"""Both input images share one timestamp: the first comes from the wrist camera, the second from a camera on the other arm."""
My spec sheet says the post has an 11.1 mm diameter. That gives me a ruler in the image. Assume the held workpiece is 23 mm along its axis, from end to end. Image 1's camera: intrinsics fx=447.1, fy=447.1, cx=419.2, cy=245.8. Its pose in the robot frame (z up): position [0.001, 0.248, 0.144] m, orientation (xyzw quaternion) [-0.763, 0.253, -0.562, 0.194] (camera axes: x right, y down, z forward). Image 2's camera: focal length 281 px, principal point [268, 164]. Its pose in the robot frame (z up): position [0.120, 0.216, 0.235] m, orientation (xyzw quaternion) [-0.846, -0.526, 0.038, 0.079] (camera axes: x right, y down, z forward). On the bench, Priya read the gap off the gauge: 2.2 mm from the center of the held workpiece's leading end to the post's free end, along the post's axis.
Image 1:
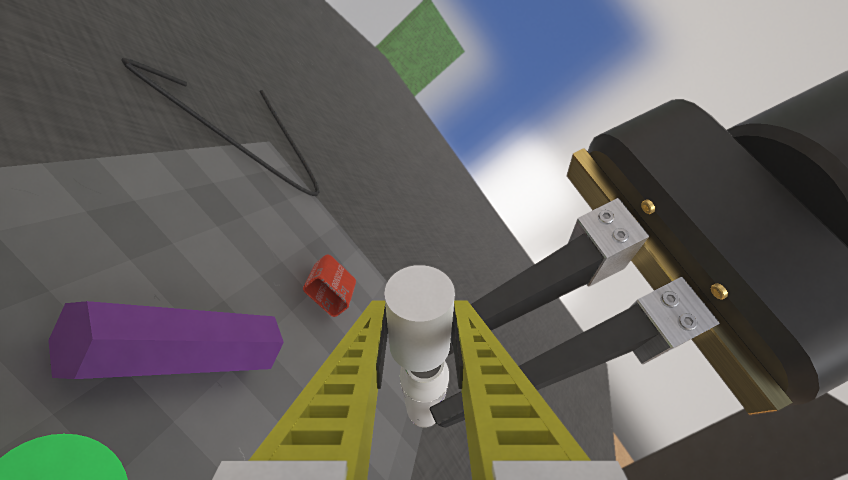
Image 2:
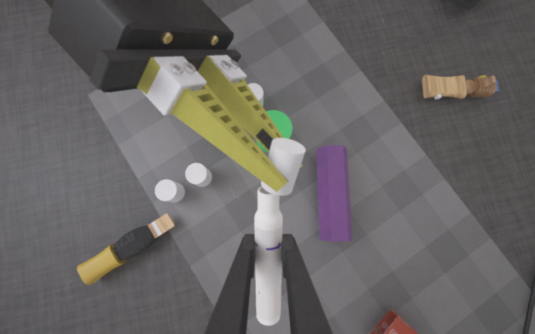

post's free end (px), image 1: [424, 361]
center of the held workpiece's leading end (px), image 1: [419, 344]
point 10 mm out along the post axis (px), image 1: [424, 351]
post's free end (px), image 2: [268, 189]
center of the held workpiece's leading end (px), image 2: [276, 186]
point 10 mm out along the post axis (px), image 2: [268, 171]
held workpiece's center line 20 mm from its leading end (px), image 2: [287, 151]
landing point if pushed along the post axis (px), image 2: [276, 190]
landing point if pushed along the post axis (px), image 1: [419, 346]
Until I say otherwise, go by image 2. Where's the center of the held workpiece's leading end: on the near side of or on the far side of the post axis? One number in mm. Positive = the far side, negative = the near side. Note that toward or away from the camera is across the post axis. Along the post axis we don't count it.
0
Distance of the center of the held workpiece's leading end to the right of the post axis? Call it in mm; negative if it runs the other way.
4
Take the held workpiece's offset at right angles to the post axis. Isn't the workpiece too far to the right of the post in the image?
Yes
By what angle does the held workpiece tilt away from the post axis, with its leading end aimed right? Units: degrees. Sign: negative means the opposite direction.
-14
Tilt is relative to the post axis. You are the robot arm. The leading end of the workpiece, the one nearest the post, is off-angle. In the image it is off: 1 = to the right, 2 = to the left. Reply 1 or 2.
2
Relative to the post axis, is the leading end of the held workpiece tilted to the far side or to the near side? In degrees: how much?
far side, 7°
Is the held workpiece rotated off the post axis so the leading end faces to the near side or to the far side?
far side
